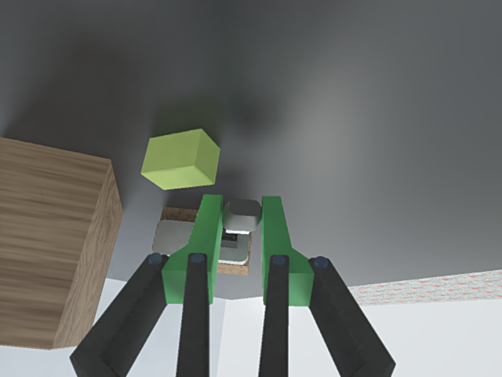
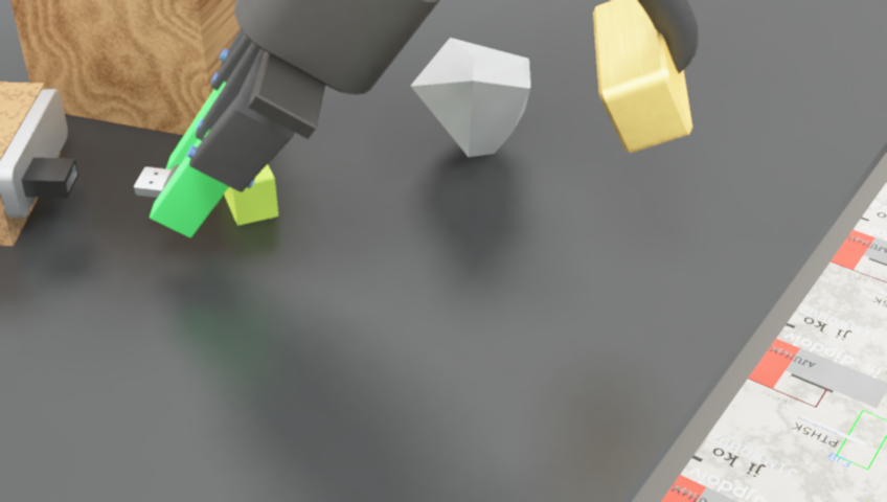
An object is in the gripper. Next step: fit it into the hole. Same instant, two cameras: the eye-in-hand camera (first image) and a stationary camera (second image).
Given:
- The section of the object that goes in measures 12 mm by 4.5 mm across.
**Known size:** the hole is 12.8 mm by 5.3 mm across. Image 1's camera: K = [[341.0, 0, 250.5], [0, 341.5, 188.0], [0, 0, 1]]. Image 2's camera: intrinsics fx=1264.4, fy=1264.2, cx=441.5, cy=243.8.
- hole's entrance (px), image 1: [224, 233]
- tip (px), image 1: [237, 229]
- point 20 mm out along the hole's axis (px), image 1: [222, 223]
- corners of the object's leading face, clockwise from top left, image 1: [226, 224], [248, 225], [248, 234], [225, 232]
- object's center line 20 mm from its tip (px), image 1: [241, 216]
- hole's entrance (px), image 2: [71, 178]
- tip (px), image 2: [140, 181]
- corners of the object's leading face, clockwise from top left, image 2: [145, 166], [147, 175], [135, 195], [133, 186]
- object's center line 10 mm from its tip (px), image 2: [165, 183]
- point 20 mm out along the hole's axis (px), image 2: [121, 179]
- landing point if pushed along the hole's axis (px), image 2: [61, 178]
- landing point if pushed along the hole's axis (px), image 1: [238, 245]

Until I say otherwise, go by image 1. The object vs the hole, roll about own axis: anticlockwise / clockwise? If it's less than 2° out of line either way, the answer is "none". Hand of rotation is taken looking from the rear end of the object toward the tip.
anticlockwise

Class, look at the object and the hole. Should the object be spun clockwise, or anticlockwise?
clockwise

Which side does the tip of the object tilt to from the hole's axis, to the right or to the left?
left

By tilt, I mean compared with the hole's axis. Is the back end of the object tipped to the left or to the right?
right

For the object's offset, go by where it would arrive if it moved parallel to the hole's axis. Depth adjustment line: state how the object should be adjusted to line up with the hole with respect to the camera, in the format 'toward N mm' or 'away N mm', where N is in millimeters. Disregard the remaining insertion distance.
away 8.4 mm

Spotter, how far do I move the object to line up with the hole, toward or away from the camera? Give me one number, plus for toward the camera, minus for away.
-8.4 mm

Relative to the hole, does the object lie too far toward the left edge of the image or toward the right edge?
It lies too far toward the right edge.

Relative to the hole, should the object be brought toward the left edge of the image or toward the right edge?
It should be brought toward the left edge.
